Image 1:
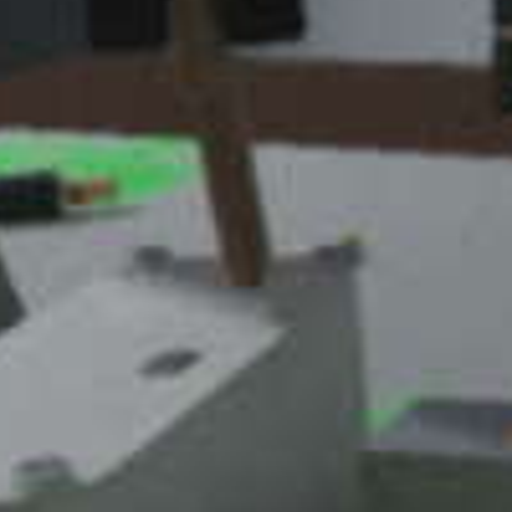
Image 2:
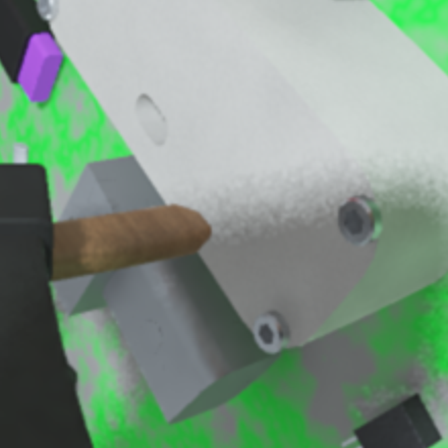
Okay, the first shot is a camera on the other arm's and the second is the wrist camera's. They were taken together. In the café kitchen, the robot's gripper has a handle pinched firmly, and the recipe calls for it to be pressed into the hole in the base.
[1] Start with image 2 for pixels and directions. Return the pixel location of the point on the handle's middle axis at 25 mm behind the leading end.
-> x=78, y=247
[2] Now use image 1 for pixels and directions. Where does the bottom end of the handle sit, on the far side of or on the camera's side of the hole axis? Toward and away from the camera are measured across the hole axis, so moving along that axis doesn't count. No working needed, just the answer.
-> far side
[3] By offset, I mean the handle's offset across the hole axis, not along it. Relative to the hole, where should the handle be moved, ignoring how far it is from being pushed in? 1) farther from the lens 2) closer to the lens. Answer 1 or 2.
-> 2
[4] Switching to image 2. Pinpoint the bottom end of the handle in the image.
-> x=200, y=225
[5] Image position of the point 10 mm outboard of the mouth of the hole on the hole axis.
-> x=106, y=126
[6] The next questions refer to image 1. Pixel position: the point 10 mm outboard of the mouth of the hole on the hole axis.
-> x=160, y=284
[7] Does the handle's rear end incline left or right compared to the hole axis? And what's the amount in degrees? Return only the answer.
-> left, 5 degrees
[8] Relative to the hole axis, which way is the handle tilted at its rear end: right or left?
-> left
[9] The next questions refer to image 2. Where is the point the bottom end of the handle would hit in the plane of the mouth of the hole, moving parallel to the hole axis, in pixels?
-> x=214, y=221
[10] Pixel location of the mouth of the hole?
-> x=151, y=119
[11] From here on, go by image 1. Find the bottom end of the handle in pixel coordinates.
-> x=252, y=285
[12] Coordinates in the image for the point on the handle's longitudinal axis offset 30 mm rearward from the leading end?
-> x=207, y=55
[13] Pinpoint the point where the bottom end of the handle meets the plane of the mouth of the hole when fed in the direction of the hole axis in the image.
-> x=254, y=309
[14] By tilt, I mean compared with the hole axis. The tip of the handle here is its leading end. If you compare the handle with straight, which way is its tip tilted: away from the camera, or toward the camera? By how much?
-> Toward the camera, 3 degrees
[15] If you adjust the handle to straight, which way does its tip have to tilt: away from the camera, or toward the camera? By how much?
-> Away from the camera, 3 degrees
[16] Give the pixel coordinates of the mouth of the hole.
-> x=170, y=363
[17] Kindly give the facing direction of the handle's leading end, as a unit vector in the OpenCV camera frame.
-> [0.19, 0.92, 0.35]
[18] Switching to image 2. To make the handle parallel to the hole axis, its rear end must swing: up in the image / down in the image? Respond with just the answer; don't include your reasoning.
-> down
